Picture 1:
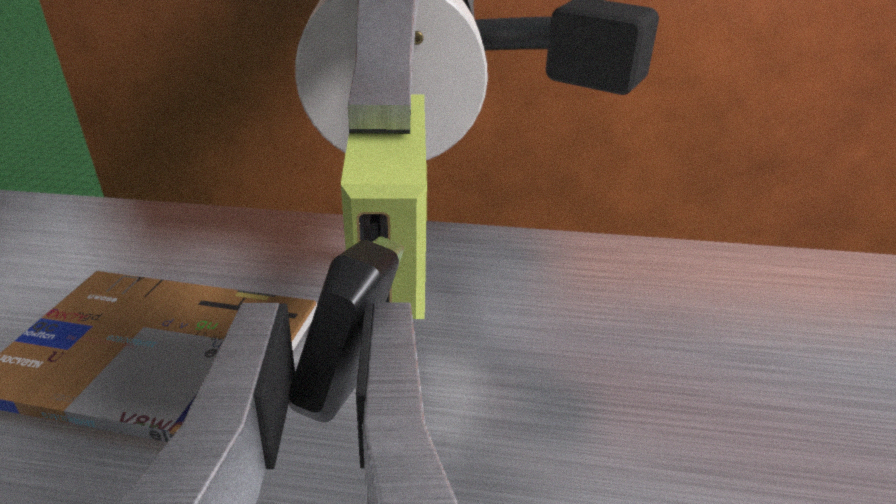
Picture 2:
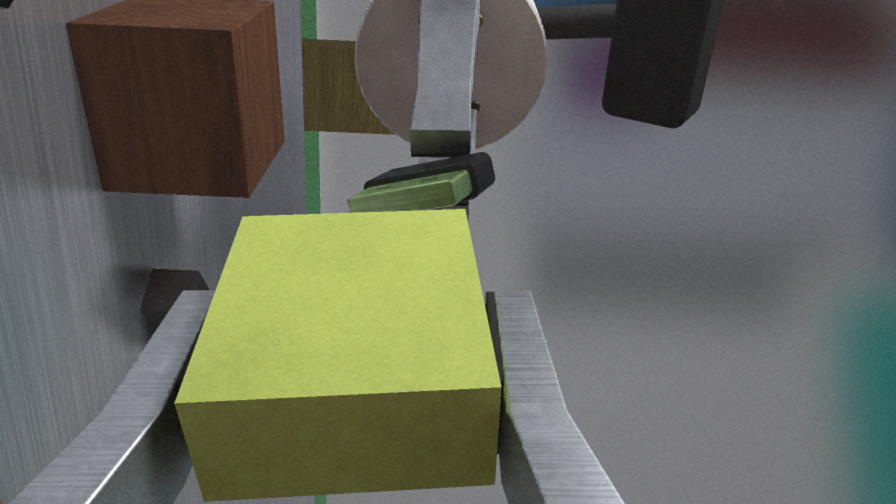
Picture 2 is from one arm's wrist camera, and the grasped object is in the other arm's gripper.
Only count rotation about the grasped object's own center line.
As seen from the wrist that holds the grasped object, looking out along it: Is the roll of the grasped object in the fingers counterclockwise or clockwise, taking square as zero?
Clockwise

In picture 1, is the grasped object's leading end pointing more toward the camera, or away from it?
Away

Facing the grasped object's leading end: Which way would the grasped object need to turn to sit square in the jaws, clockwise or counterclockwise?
Clockwise
